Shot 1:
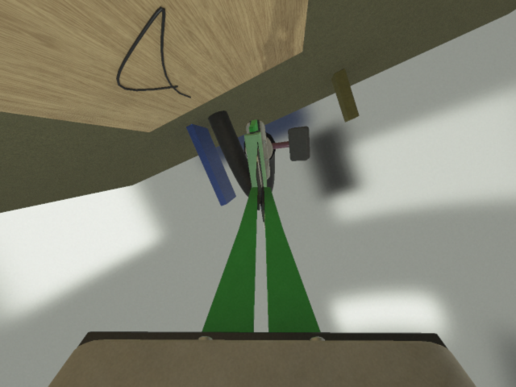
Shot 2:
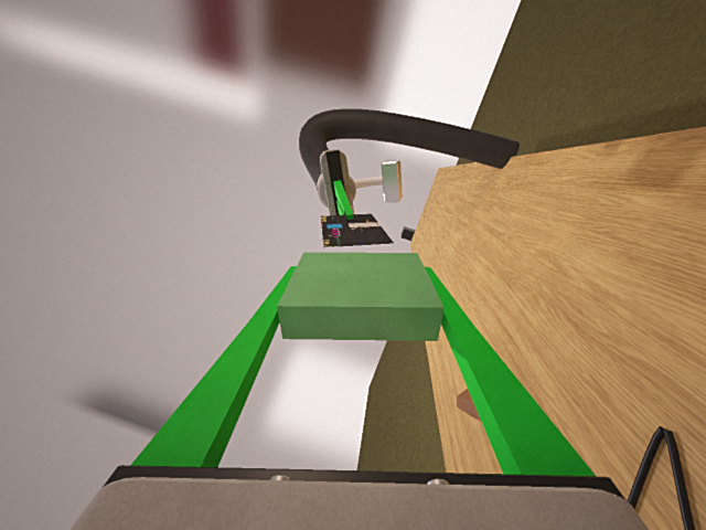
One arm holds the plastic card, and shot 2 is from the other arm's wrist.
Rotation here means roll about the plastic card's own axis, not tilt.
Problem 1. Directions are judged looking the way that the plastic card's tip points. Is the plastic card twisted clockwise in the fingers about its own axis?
no
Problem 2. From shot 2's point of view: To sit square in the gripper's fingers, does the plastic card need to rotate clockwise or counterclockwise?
counterclockwise
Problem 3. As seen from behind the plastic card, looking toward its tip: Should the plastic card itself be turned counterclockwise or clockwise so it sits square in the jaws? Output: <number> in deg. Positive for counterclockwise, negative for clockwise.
-7
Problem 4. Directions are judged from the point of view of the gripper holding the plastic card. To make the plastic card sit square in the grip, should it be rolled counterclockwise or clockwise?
clockwise
